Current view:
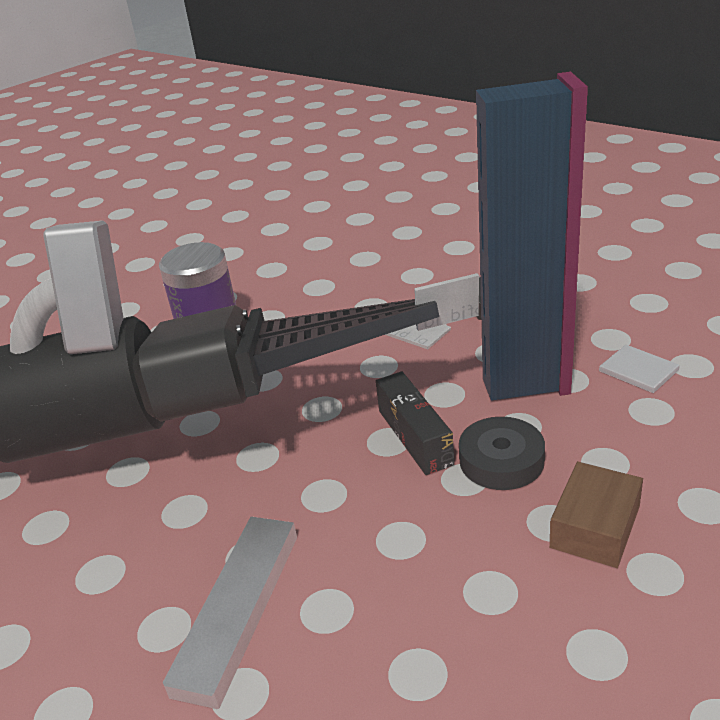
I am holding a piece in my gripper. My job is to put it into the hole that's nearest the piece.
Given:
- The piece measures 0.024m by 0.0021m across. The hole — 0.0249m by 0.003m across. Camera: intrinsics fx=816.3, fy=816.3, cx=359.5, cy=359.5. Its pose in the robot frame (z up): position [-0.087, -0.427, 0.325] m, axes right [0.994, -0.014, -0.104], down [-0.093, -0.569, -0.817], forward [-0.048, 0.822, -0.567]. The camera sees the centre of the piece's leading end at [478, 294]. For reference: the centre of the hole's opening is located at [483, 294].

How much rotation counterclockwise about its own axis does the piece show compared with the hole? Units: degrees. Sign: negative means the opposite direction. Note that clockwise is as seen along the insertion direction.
-5
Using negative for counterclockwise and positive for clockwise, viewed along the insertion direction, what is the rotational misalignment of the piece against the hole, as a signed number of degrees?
+5°
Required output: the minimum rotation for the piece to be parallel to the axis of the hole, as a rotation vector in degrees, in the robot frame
[0, 0, -11]
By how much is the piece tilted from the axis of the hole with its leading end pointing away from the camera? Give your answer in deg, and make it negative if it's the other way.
9
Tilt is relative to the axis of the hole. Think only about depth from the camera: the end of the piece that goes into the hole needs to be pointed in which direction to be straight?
Toward the camera
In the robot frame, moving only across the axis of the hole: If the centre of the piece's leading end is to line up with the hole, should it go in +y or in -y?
+y
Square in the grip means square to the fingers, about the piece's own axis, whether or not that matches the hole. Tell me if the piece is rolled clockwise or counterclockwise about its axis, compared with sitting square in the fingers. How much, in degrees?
clockwise, 25 deg
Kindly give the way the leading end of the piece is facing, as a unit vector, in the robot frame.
[0.96, 0.26, 0.00]
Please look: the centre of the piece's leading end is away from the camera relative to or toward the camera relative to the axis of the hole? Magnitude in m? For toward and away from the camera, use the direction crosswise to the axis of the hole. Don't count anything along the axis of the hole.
Hard to tell from this view: somewhere between 0.0090 m toward and 0.0030 m away. I'd look again from closer, or from another side.
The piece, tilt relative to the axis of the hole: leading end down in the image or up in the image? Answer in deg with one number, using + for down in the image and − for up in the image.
-6
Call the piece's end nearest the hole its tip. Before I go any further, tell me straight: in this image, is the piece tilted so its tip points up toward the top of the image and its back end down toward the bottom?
Yes
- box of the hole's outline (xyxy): [482, 271, 484, 317]
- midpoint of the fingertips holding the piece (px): [435, 306]
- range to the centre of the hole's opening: 40.8 cm
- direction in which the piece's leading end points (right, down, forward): [0.96, -0.24, 0.17]
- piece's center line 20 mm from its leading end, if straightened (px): [437, 300]
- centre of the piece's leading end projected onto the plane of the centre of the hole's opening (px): [485, 293]
